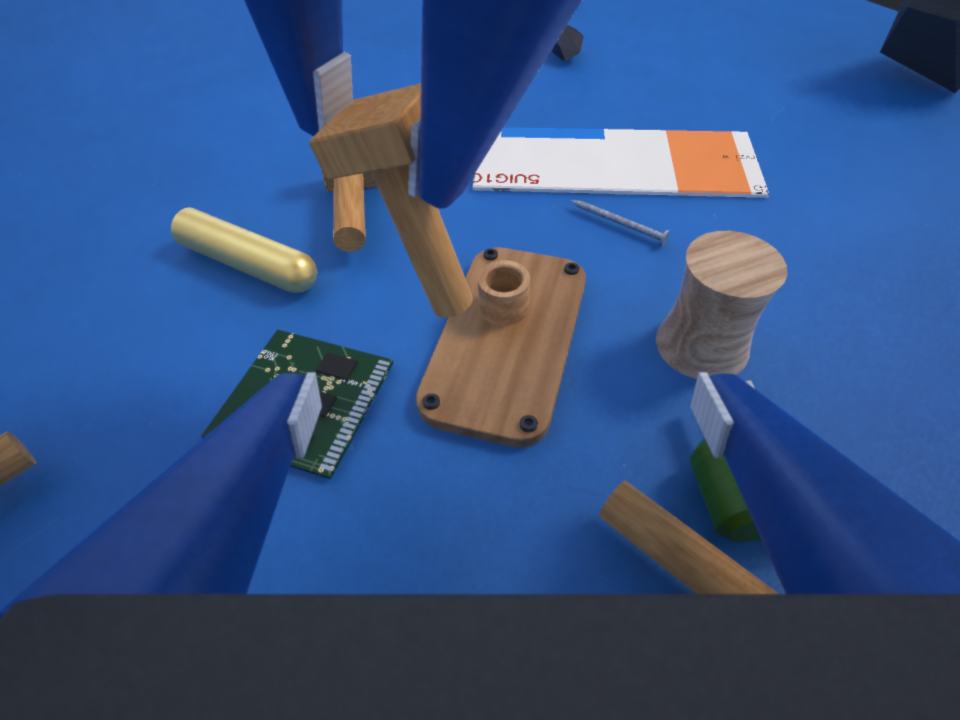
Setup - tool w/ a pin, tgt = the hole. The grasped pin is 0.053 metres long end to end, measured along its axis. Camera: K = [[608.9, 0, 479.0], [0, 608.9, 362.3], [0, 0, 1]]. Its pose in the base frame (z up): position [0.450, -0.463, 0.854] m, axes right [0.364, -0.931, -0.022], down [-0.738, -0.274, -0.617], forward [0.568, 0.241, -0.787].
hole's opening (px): [504, 278]
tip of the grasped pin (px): [453, 304]
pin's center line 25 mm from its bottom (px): [418, 222]
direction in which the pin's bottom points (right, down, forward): [0.30, 0.72, 0.62]
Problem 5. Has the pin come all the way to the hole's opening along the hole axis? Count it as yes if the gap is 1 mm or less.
no
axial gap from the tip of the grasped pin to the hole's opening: 14.3 mm
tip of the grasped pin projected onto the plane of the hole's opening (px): [455, 339]
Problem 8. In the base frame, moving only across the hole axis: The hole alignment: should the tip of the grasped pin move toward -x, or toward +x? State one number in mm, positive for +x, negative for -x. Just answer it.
27.9
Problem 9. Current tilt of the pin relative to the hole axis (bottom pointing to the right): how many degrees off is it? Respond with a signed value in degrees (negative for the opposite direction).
16
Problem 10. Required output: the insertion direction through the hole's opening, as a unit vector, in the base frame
[0.00, 0.00, -1.00]
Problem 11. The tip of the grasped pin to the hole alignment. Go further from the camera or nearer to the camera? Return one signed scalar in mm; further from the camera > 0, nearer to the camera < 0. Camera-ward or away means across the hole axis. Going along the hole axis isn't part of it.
24.1
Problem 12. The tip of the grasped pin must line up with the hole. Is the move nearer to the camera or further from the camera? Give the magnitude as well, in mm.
further, 24.1 mm
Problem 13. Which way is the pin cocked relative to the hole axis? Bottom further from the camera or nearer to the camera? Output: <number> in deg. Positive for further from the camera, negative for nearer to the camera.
-12
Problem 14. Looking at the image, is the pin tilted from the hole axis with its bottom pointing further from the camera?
no
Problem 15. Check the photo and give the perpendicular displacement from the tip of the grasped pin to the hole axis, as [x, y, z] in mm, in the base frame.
[27.9, -4.4, 0.0]
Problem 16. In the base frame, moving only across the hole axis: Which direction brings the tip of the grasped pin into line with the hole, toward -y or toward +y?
-y
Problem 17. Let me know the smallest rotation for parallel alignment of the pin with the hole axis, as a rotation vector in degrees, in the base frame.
[19, -4, 0]
